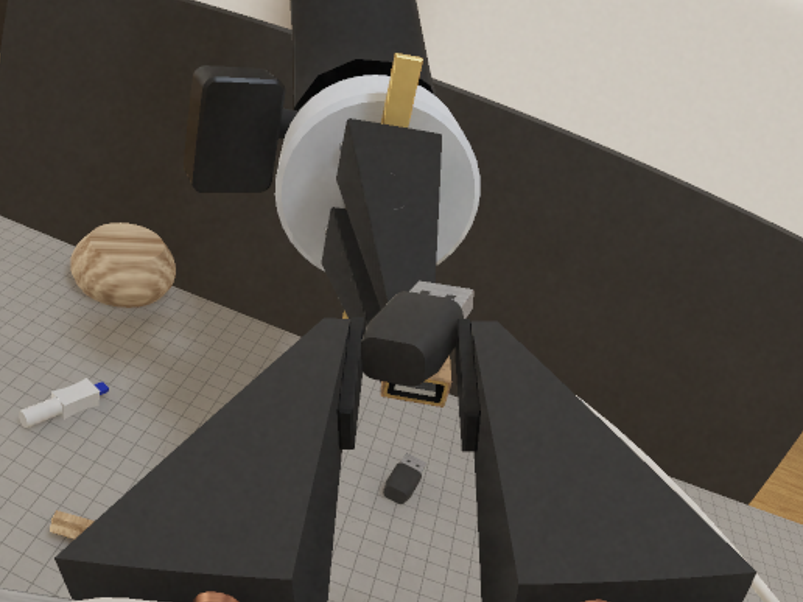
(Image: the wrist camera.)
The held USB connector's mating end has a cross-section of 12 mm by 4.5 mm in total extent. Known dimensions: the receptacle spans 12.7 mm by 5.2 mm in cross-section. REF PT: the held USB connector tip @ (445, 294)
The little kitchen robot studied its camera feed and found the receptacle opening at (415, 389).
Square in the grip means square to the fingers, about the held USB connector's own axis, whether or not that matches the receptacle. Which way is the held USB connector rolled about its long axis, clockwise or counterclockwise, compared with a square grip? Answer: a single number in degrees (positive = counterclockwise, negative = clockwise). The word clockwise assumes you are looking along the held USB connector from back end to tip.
-1

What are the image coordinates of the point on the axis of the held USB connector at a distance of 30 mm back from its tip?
(395, 357)

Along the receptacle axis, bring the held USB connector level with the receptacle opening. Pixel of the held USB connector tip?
(444, 284)

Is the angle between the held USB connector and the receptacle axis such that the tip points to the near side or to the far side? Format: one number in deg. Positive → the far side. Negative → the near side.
5

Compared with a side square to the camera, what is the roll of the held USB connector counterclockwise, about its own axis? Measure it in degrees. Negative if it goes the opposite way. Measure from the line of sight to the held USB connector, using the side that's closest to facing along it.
32

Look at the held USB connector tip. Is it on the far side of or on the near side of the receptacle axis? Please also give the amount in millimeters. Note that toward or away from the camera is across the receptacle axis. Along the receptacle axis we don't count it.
Near side, 26.7 mm

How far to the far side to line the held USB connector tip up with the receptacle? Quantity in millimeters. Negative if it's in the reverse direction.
26.7

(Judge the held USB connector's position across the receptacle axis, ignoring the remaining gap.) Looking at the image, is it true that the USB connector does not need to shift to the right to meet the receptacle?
Yes

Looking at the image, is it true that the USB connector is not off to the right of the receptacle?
No

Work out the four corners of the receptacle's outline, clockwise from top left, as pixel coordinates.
(390, 375), (445, 385), (440, 403), (386, 393)

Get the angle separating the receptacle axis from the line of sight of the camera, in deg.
35°

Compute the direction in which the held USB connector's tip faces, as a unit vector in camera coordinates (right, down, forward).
[0.35, -0.39, 0.85]

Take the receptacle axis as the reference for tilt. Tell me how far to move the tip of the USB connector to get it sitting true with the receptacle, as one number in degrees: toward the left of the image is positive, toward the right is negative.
19°

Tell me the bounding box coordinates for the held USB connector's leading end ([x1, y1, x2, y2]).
[417, 280, 474, 309]

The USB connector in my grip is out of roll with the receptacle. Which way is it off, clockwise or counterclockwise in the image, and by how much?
Counterclockwise, by 11°.

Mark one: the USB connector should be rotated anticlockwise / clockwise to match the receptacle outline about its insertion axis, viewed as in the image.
clockwise

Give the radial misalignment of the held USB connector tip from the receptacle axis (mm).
27.6 mm
